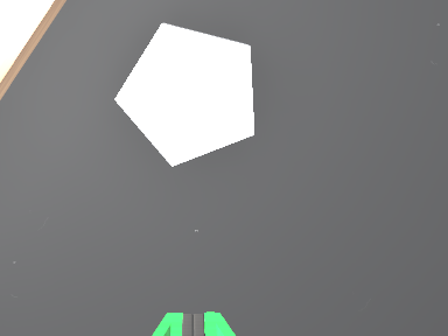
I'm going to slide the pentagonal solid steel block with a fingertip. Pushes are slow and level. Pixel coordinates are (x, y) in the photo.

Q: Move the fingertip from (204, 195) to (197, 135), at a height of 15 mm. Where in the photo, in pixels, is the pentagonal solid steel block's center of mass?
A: (190, 92)

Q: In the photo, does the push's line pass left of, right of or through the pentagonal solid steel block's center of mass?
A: Through it

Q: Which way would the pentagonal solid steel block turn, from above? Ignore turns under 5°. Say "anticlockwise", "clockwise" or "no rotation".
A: no rotation
